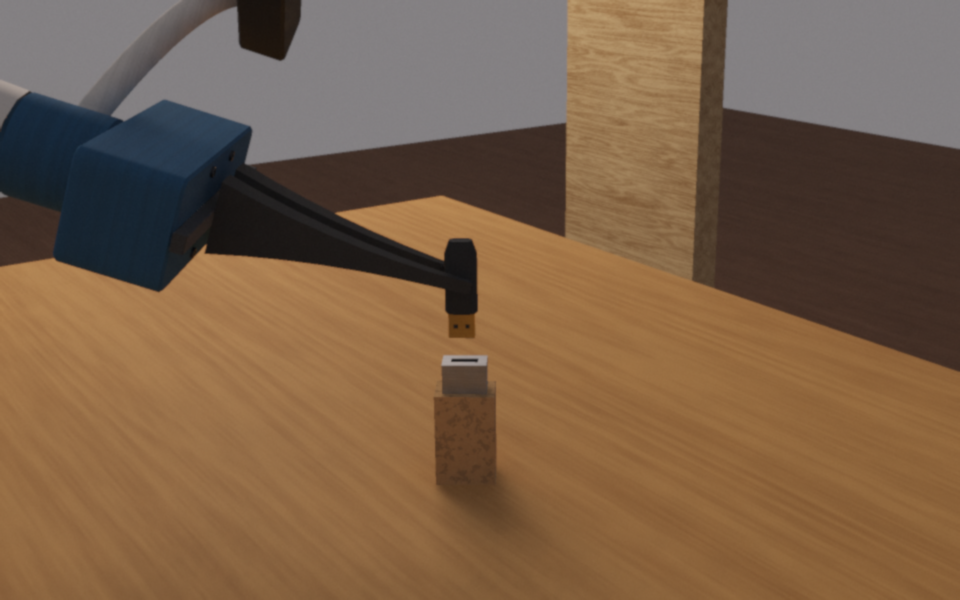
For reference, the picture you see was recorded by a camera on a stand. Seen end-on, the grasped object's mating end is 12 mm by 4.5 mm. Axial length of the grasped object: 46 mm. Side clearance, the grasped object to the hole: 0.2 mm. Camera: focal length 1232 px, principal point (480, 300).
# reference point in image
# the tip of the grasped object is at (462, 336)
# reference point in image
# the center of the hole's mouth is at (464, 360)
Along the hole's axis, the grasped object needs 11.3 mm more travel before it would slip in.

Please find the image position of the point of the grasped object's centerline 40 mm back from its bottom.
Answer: (460, 252)
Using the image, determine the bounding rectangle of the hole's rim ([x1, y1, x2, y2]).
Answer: [450, 358, 478, 362]
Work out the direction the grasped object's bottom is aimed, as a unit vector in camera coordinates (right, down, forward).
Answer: [0.01, 0.95, 0.31]
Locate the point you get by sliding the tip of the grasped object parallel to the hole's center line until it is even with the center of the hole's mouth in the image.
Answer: (462, 359)
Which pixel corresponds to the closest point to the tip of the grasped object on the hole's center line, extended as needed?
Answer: (464, 337)
